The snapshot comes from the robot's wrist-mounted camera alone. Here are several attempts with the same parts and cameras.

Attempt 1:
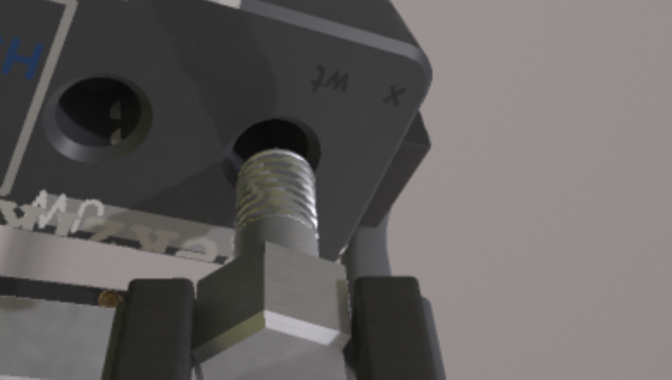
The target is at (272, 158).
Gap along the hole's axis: 3 mm

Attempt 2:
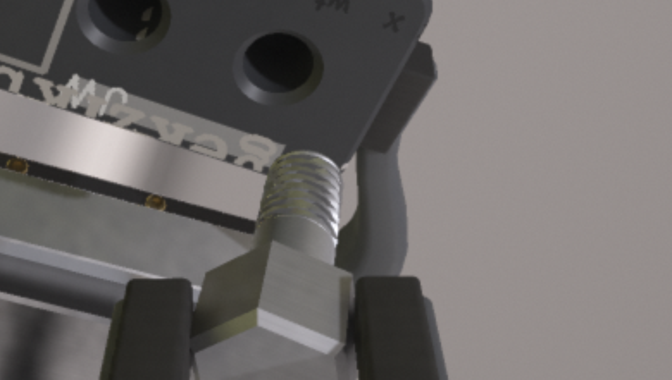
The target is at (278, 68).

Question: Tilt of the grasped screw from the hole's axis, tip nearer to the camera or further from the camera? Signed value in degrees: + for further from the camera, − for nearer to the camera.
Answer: 0
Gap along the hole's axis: 20 mm

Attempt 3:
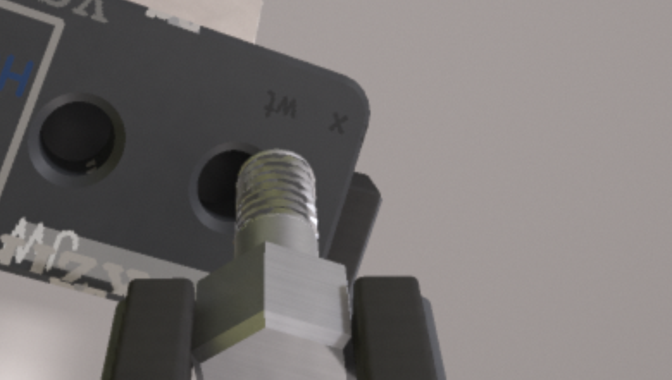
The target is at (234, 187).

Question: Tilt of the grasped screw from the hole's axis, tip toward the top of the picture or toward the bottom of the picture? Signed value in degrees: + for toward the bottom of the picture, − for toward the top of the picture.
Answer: -29
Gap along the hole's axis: 17 mm

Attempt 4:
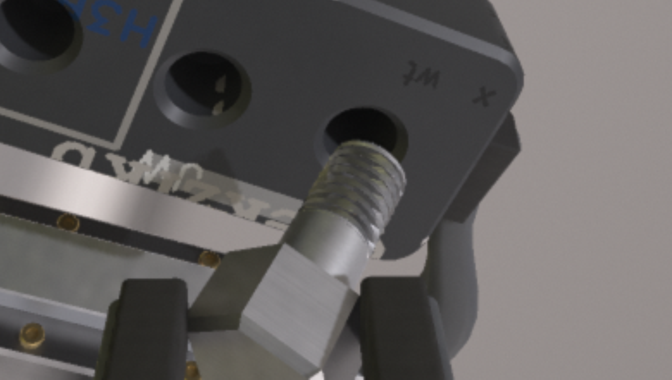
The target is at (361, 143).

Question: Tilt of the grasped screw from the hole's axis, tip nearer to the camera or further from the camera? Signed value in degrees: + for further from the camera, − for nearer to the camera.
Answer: -4
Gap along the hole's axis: 12 mm

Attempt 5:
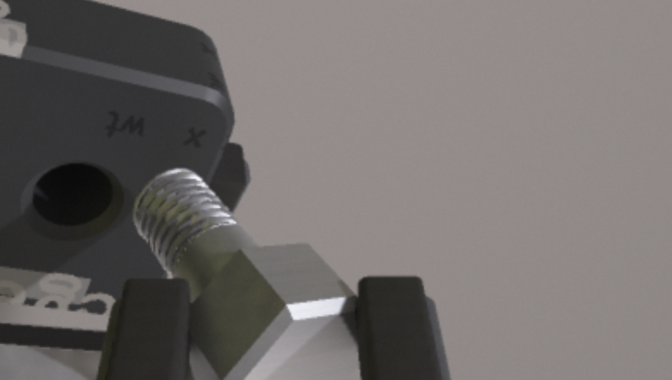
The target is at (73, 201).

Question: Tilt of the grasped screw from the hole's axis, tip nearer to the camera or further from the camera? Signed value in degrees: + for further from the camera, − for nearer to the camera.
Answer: 1
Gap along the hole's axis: 8 mm
